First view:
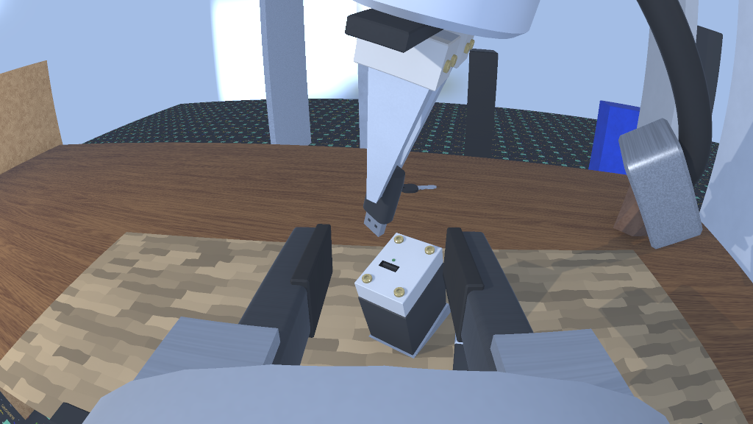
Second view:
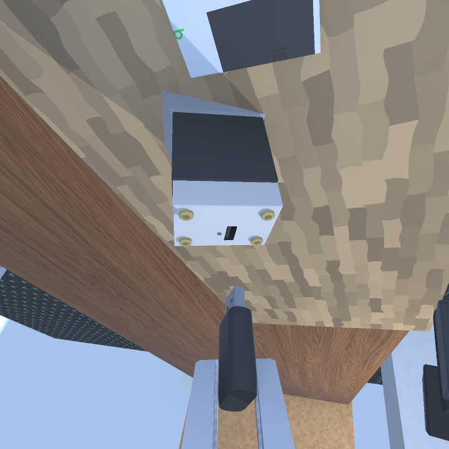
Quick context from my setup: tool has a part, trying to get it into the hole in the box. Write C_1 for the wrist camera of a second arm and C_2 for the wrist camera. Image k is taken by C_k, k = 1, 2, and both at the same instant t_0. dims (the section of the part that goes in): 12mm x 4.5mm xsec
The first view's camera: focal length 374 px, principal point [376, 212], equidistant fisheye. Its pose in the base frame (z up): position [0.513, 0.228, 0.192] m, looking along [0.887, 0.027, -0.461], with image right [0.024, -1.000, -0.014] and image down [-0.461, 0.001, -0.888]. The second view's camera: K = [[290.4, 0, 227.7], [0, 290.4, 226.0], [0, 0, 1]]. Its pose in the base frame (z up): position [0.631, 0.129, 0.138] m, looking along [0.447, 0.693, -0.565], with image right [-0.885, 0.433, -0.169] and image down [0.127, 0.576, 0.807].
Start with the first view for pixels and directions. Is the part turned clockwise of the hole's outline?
Yes.

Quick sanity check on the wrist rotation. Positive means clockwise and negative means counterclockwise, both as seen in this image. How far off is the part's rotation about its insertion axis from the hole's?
13°

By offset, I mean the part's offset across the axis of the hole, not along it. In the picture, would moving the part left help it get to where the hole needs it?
No

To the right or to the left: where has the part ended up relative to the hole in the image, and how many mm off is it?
To the left, 3.7 mm

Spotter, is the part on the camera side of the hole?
No

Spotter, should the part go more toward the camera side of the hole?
Yes

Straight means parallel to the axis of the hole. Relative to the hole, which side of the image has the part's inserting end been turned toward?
Left

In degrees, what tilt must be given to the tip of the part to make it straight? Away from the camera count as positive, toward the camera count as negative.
-8°

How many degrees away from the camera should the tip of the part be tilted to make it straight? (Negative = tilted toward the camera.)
-8°

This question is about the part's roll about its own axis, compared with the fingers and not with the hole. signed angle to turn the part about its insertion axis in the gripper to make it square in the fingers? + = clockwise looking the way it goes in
-21°

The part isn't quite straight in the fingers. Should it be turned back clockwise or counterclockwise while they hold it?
It should be turned back counterclockwise, 21 degrees.
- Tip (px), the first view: [373, 228]
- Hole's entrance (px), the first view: [389, 266]
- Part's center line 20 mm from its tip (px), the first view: [380, 202]
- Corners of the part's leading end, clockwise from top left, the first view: [363, 223], [369, 220], [384, 233], [378, 237]
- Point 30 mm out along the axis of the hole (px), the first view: [380, 229]
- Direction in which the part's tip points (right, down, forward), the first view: [-0.18, 0.70, 0.69]
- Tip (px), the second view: [234, 295]
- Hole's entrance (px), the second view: [230, 233]
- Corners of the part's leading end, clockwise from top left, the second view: [234, 285], [244, 287], [234, 304], [224, 302]
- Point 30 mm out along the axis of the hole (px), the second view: [237, 294]
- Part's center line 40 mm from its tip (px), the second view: [237, 392]
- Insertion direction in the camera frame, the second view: [-0.09, -0.84, 0.54]
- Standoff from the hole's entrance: 0.0281 m
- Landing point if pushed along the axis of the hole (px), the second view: [228, 239]
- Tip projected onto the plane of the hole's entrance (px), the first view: [381, 263]
